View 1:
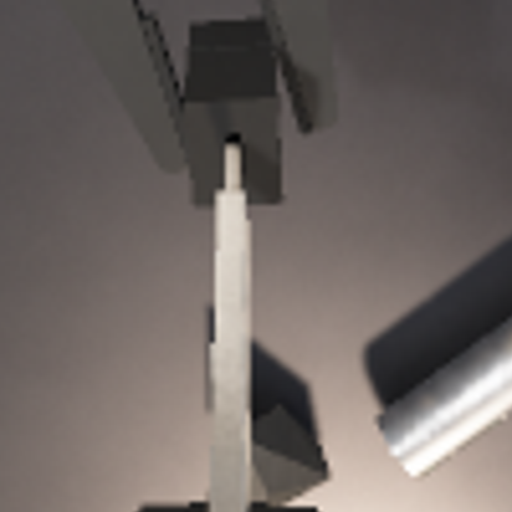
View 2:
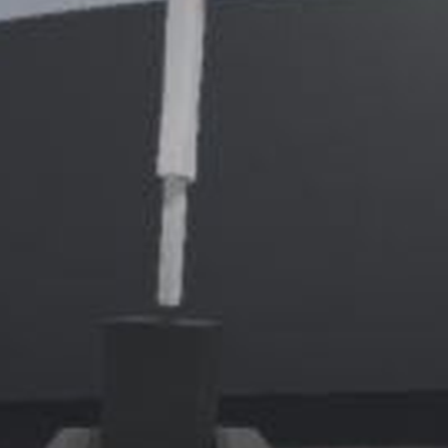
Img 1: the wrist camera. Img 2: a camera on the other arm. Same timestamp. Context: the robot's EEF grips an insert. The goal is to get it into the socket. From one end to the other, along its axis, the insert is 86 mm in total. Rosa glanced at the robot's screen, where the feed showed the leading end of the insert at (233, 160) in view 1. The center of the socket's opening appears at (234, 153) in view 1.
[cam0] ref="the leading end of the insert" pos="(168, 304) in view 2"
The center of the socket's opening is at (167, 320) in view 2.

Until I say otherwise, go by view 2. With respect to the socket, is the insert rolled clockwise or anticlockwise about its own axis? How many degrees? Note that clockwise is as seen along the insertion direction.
Can't tell exactly from this view: probably between 7° clockwise and 26° anticlockwise. A closer look or another angle would help.
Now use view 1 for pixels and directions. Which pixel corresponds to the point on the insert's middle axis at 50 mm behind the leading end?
(231, 431)
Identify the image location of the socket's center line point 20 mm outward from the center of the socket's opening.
(232, 242)
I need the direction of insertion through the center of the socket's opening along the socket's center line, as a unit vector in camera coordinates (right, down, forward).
[0.02, -0.64, 0.77]
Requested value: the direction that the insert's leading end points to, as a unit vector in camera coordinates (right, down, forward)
[0.02, -0.64, 0.77]
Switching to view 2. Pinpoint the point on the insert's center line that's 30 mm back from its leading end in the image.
(184, 37)
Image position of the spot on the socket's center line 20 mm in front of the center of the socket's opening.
(178, 139)
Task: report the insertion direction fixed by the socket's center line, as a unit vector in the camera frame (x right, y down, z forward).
[-0.06, 0.98, 0.16]
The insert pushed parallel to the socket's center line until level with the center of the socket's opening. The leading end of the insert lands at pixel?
(167, 320)
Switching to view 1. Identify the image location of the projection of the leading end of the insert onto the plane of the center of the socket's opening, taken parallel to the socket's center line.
(233, 153)
